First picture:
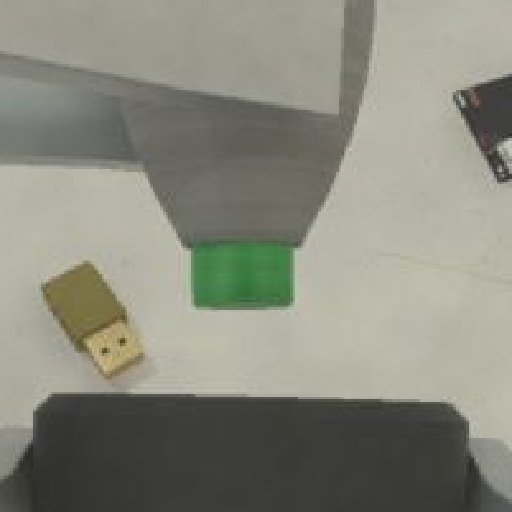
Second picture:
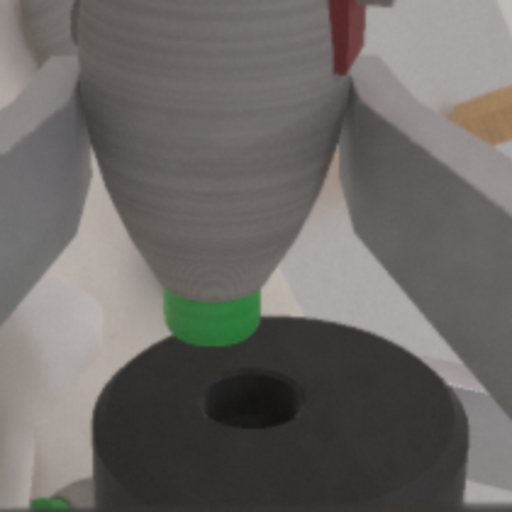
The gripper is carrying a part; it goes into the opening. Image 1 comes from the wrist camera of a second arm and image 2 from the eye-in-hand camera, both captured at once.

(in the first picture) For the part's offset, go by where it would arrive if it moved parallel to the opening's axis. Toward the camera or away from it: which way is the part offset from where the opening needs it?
Away

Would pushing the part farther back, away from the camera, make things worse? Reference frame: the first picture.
Yes

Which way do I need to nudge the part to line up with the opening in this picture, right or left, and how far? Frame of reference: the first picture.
Right, 1.1 mm

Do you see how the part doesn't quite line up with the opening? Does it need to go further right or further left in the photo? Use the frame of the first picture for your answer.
It needs to go further right.

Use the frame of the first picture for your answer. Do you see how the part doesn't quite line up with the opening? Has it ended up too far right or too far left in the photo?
It's ended up too far left.

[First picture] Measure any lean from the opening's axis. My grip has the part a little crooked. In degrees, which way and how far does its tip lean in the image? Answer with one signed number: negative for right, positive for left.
-2°

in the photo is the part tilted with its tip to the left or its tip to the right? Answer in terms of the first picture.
right
